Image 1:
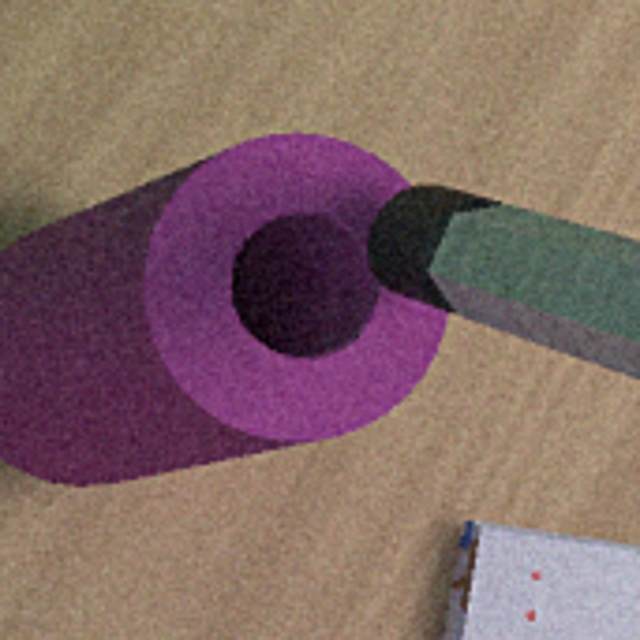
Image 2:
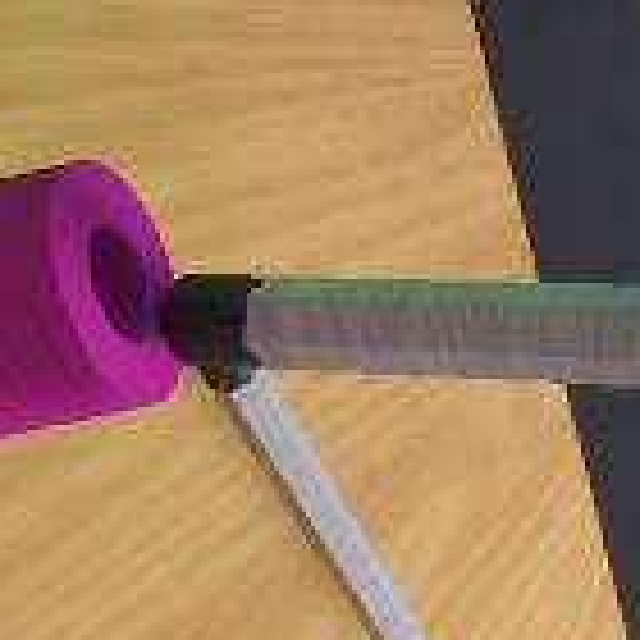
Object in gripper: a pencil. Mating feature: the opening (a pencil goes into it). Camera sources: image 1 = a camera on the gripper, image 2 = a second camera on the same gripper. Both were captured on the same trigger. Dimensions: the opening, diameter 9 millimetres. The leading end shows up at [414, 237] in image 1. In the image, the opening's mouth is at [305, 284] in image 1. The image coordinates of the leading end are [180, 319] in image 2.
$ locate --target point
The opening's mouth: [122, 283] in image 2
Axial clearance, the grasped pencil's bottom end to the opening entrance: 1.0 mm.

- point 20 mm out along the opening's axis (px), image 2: [365, 228]
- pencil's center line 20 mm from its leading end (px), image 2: [396, 327]
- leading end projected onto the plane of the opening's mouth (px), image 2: [169, 321]
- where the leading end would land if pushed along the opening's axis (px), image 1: [406, 240]

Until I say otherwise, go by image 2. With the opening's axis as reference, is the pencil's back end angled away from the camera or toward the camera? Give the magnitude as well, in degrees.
toward, 14°

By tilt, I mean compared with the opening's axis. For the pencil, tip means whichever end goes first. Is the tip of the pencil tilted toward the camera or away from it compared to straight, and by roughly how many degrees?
Away from the camera, 14°

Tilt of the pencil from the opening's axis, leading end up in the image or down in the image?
up

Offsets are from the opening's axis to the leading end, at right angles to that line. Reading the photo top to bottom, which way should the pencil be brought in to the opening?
Toward the top

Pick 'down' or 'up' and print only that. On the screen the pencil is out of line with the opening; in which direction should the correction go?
up

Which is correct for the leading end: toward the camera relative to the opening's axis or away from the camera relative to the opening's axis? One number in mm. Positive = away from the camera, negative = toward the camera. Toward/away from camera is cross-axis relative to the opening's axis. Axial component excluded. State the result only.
+6.3

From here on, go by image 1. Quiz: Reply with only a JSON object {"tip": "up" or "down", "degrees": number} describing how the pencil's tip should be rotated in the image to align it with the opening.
{"tip": "down", "degrees": 18}
